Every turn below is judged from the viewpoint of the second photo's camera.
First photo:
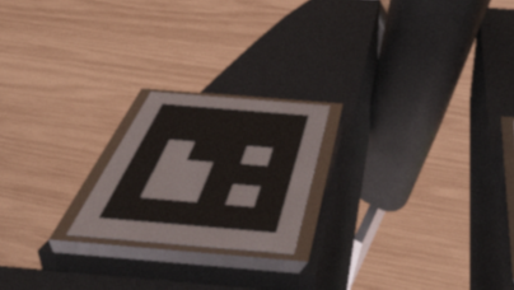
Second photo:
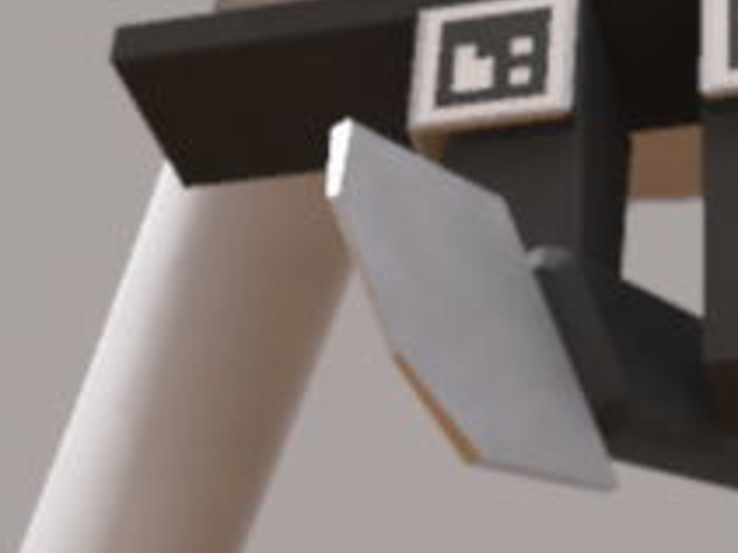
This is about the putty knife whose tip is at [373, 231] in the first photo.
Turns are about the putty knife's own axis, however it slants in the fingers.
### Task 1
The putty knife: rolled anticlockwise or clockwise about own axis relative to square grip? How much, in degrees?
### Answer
anticlockwise, 19°
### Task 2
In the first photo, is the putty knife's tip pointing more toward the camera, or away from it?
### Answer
away
